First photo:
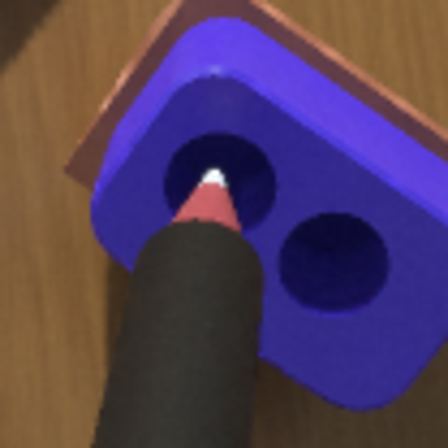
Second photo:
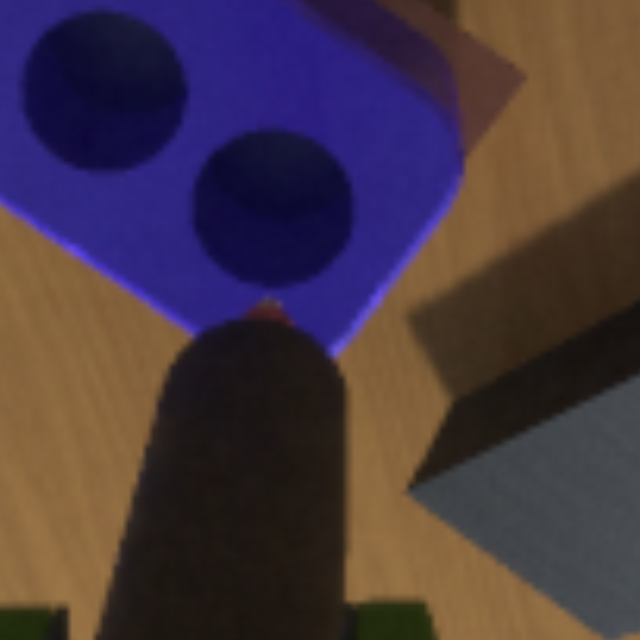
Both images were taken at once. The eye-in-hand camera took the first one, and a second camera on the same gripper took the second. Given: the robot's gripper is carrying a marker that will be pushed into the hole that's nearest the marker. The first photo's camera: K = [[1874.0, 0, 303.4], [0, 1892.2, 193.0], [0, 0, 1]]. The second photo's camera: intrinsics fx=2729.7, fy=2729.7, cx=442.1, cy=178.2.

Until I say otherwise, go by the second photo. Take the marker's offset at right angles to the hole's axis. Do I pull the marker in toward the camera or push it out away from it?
Pull it in toward the camera, 6.0 mm.
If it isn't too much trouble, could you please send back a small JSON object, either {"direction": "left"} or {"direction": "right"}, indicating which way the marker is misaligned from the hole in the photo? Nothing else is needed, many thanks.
{"direction": "right"}
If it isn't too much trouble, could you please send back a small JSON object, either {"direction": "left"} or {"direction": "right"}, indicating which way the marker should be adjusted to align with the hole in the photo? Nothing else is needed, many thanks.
{"direction": "left"}
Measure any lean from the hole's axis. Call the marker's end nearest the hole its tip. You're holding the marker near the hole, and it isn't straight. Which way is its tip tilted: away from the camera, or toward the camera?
away
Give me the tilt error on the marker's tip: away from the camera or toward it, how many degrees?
Away from the camera, 3°
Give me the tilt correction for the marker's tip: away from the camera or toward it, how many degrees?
Toward the camera, 3°
